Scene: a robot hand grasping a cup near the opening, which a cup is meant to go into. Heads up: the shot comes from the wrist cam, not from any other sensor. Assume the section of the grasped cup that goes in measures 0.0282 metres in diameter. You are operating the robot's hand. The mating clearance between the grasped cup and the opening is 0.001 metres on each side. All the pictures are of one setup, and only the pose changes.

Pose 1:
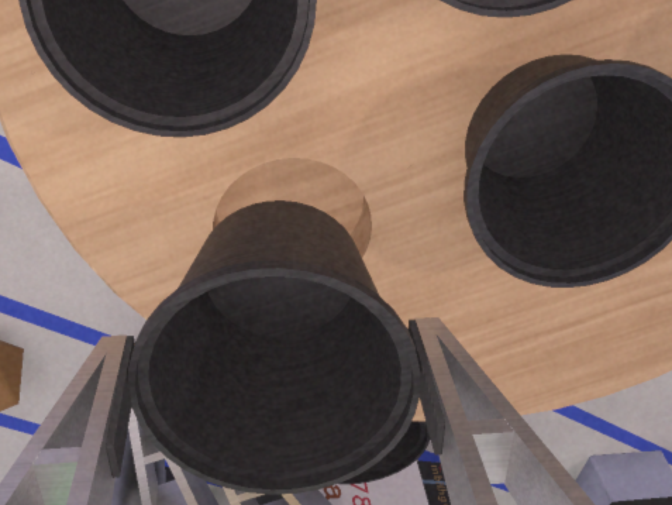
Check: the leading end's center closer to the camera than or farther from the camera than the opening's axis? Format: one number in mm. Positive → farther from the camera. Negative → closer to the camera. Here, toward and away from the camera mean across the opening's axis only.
-0.3
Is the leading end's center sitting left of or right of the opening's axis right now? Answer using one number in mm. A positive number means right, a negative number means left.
-2.9
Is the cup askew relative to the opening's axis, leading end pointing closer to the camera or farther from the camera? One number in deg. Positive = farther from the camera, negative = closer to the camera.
0.3
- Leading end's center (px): (280, 272)
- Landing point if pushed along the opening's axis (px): (277, 230)

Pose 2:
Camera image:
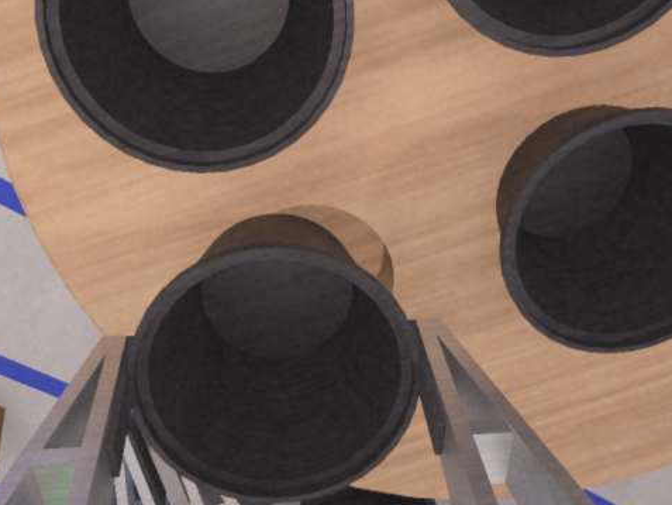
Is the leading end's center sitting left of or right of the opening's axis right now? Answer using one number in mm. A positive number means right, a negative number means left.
-5.7
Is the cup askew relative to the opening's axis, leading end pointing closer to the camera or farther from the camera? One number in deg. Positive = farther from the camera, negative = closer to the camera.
3.9
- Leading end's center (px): (277, 289)
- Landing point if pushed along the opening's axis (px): (276, 286)

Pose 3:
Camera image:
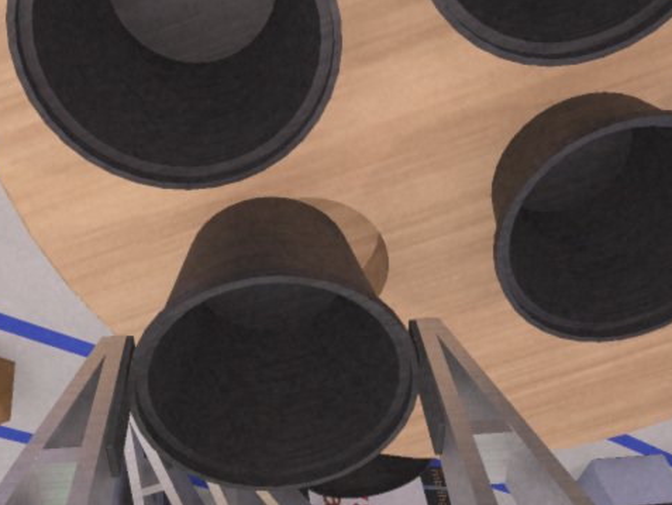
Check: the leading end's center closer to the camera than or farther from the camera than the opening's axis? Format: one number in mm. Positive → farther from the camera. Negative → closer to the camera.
-3.0
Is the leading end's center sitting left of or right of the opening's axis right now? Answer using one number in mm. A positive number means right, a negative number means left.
-6.0
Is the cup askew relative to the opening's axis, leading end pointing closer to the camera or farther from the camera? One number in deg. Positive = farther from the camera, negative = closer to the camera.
0.0
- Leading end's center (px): (269, 267)
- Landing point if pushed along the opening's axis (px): (269, 260)

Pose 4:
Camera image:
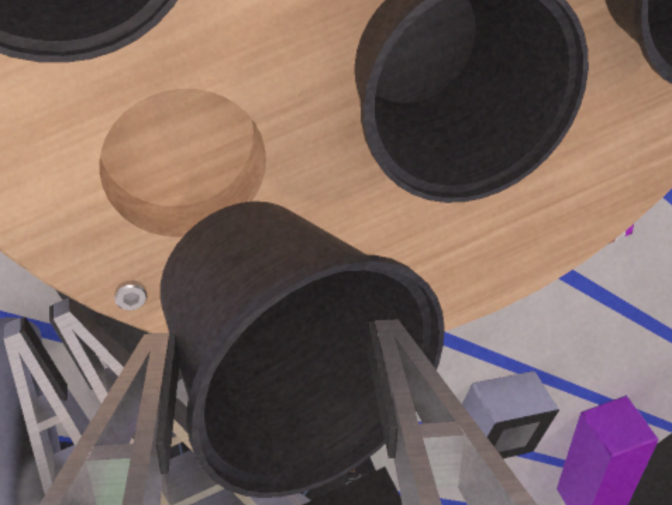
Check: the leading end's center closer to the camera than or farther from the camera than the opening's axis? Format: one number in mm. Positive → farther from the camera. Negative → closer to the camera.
11.8
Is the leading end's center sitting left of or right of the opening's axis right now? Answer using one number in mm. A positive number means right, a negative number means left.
3.7
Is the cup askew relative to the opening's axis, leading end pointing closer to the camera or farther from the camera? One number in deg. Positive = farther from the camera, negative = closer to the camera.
-2.5
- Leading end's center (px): (239, 275)
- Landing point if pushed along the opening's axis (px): (219, 214)

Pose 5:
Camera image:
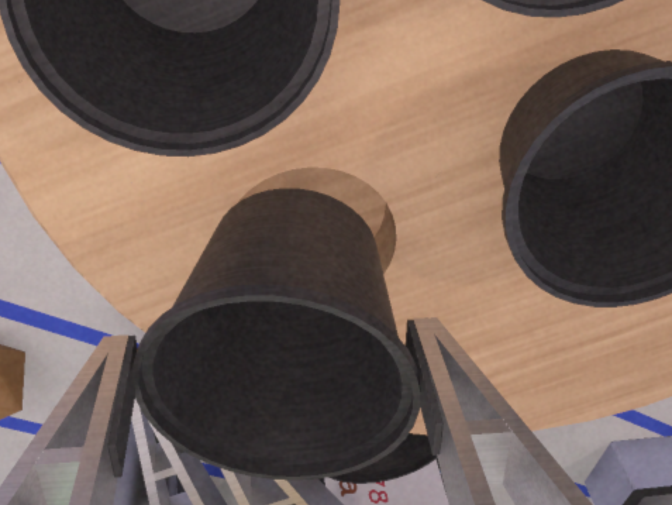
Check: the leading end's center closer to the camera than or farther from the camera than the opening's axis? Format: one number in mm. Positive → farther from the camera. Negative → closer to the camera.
-0.2
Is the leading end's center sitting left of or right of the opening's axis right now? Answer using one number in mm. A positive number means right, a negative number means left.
-2.8
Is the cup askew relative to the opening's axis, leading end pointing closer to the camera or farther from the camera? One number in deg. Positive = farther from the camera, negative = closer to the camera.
-6.5
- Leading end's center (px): (295, 254)
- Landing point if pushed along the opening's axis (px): (294, 244)

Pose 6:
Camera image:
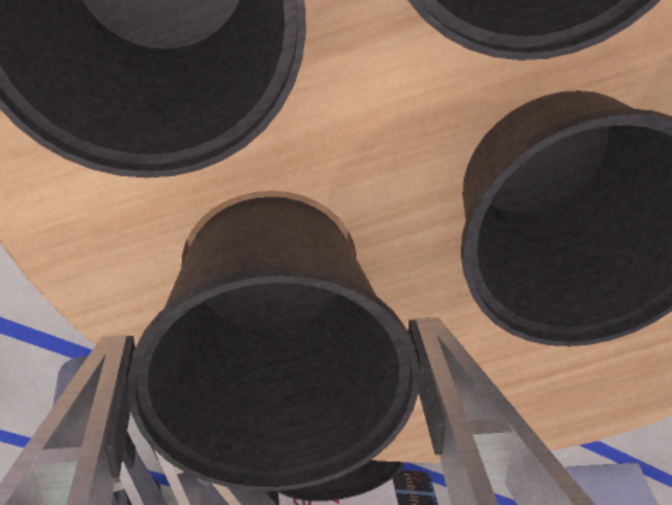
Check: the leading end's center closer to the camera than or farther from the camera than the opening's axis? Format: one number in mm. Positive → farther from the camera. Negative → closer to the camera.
0.0
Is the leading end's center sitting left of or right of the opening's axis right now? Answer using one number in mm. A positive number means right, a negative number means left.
0.0
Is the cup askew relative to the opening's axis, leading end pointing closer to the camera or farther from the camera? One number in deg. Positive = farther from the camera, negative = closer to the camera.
0.0
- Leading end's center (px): (269, 267)
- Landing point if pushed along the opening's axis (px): (269, 266)

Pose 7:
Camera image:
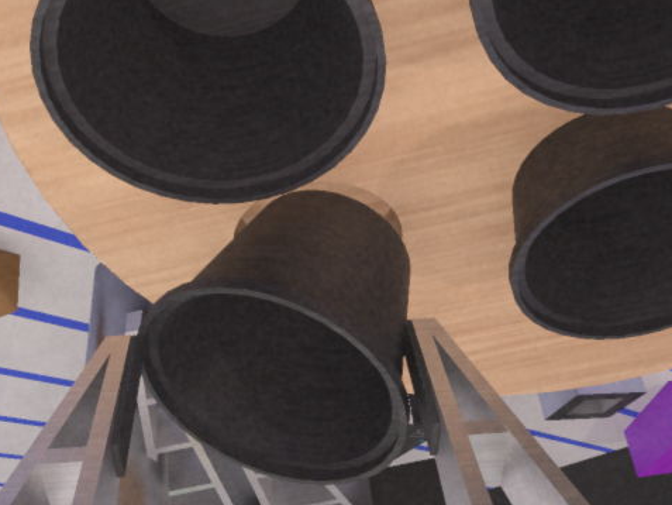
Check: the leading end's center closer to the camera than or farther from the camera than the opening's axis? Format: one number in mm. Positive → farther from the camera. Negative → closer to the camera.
-3.1
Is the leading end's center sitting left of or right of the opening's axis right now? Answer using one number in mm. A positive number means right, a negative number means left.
1.8
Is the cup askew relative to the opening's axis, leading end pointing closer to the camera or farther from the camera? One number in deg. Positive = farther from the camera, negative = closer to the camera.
8.1
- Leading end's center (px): (329, 257)
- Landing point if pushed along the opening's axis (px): (327, 230)
